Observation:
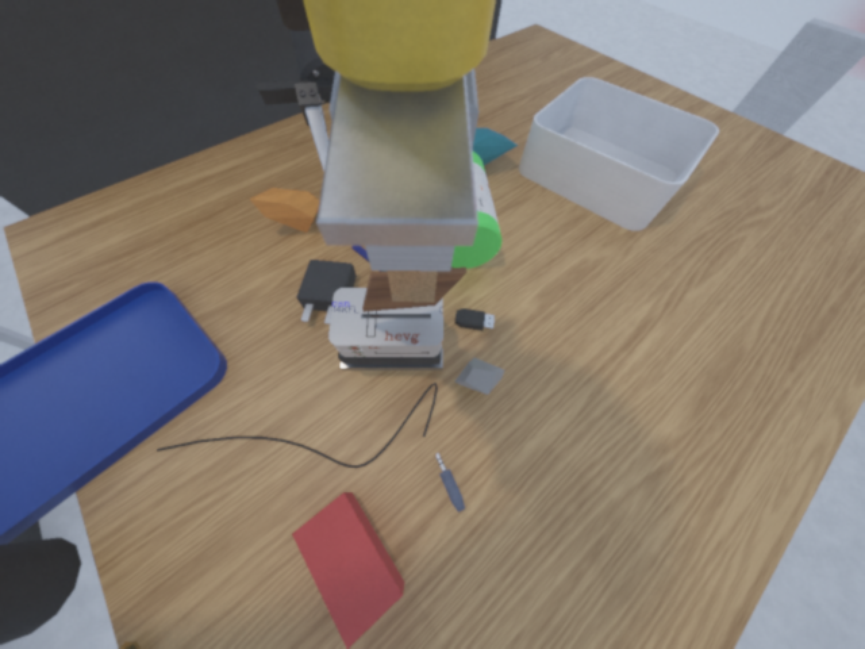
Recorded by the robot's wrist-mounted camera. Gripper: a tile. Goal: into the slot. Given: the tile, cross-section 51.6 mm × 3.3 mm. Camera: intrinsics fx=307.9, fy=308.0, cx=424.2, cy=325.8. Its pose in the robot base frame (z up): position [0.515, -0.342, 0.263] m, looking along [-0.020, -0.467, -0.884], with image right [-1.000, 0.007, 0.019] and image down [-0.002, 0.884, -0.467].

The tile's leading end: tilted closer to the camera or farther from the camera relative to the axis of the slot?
farther

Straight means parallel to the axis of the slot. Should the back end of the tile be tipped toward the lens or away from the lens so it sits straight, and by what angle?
Away from the lens, 9°

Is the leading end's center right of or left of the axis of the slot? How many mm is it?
4 mm right

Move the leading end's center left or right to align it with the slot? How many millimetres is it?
4 mm left

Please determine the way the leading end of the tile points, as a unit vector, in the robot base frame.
[0.24, -0.23, -0.94]

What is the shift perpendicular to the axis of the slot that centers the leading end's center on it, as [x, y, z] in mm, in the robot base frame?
[3.5, 0.3, 0.0]

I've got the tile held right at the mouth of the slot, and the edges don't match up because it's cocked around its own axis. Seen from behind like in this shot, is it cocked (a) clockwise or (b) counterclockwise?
b

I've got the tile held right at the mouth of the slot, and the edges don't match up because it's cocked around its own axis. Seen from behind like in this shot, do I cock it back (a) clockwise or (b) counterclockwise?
a

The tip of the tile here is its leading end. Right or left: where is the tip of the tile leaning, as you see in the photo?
left

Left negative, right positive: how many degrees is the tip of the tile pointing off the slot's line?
-12°

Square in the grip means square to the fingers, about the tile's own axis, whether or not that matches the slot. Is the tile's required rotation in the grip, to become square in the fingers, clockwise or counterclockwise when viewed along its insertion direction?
Clockwise
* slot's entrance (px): (396, 316)
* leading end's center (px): (399, 306)
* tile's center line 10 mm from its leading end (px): (402, 302)
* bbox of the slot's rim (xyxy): [360, 313, 431, 318]
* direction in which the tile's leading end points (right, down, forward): [-0.26, 0.24, 0.94]
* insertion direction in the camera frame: [-0.02, 0.37, 0.93]
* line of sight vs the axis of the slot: 24°

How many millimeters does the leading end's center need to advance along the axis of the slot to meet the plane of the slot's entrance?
Unclear from this far: about 10 to 34 mm. A closer look would help.
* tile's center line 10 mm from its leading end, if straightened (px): (399, 300)
